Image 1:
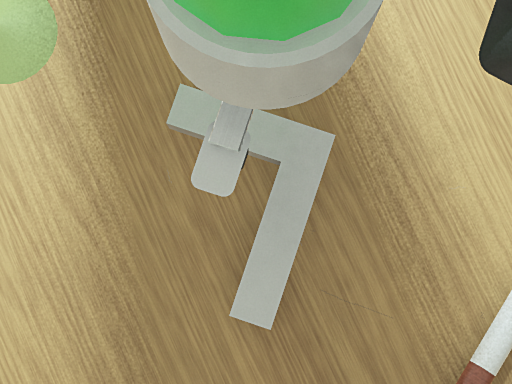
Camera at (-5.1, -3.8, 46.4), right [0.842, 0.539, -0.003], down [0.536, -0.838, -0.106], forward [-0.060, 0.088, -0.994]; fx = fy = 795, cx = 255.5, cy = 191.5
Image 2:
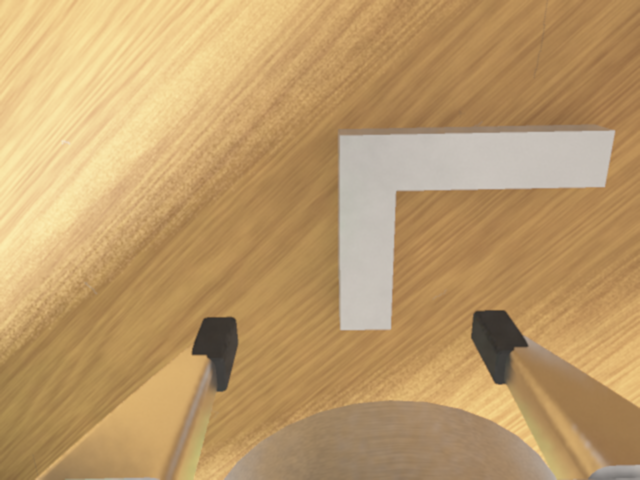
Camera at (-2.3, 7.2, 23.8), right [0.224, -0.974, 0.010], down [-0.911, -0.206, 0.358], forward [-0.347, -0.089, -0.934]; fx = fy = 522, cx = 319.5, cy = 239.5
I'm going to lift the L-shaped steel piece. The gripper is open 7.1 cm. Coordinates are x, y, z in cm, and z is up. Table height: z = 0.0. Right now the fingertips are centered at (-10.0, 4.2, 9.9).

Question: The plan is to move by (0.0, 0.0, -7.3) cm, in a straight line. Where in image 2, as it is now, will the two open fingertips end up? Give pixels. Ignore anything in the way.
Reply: (260, 243) and (424, 239)

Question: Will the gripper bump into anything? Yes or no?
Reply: No

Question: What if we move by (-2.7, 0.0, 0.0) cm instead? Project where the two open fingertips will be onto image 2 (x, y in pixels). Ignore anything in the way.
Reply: (223, 402) and (444, 397)

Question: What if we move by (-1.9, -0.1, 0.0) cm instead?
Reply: (231, 382) and (455, 377)

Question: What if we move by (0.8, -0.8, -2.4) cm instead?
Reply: (273, 279) and (480, 274)

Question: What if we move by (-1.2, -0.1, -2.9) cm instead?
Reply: (245, 317) and (441, 312)
